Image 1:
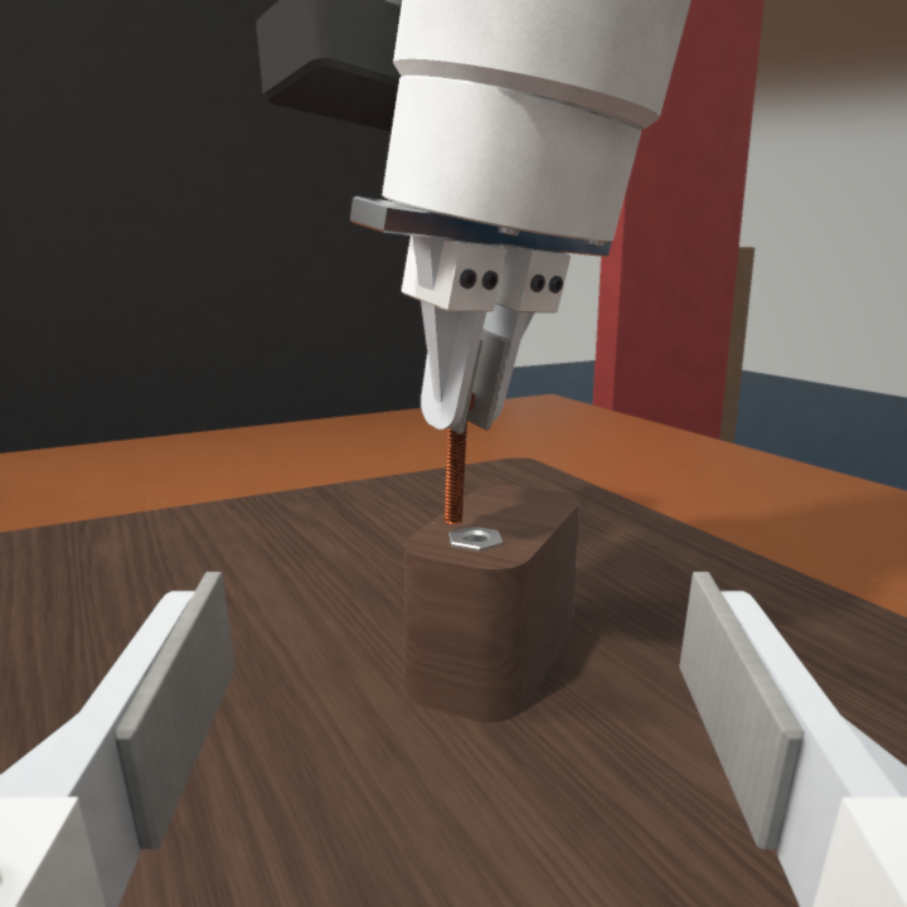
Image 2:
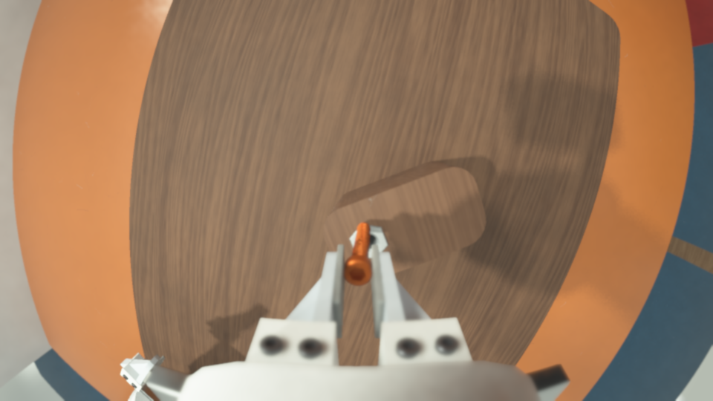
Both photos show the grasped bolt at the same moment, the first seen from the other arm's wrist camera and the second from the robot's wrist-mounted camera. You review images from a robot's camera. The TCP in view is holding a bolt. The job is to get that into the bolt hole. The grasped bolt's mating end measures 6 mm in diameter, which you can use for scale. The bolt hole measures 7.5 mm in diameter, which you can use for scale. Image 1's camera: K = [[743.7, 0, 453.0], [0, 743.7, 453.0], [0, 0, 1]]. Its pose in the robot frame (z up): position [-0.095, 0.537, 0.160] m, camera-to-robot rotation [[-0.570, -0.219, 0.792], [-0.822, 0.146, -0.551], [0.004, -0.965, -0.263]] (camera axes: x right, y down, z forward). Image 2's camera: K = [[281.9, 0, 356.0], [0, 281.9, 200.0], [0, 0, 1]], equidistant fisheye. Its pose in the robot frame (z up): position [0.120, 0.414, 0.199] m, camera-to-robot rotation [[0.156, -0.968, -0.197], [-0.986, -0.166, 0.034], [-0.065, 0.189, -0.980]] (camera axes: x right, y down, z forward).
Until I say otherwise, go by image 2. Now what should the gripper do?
Swing the bolt's tail end 4 degrees toward the camera, pivoting on its tip. Shift the bolt 3 mm right and 8 mm away from the camera. Then guide it straight in.
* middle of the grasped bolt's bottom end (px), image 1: (453, 521)
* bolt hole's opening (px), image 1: (475, 536)
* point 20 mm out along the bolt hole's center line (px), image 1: (476, 473)
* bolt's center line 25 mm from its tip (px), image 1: (456, 444)
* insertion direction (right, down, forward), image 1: [0.00, 0.96, 0.26]
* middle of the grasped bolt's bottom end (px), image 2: (364, 228)
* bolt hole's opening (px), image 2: (368, 242)
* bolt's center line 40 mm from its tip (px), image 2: (357, 272)
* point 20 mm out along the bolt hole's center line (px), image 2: (367, 259)
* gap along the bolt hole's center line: 3 mm
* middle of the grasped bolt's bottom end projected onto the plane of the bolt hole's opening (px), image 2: (364, 226)
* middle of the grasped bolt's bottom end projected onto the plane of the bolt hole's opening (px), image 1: (453, 531)

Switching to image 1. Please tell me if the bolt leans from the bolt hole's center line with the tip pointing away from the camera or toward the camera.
away

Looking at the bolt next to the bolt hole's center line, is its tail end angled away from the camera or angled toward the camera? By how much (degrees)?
toward, 3 degrees
